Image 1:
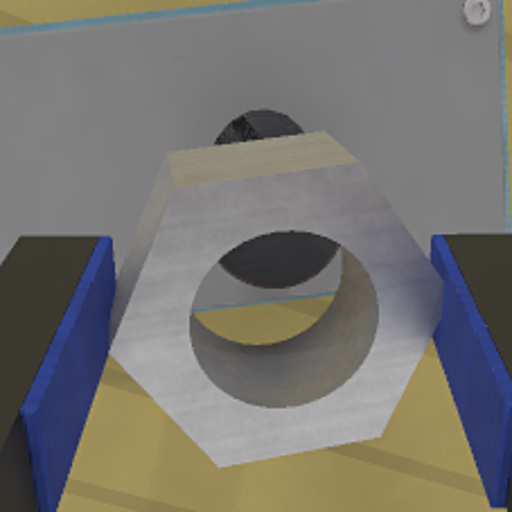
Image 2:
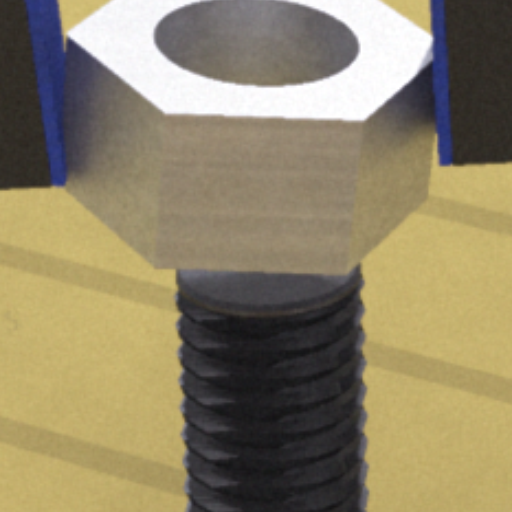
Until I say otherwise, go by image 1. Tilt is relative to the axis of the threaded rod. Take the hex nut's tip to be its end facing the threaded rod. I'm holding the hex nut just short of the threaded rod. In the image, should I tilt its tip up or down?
Down
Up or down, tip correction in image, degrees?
Down 4°
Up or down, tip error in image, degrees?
Up 4°
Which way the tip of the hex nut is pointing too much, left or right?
It points too much to the left.
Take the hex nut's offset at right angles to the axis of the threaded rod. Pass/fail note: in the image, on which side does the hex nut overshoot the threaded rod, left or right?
Left
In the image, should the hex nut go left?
No
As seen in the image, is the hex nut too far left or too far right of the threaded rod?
Too far left
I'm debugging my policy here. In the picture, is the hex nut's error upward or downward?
Downward
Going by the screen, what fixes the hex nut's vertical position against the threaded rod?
Bring it higher
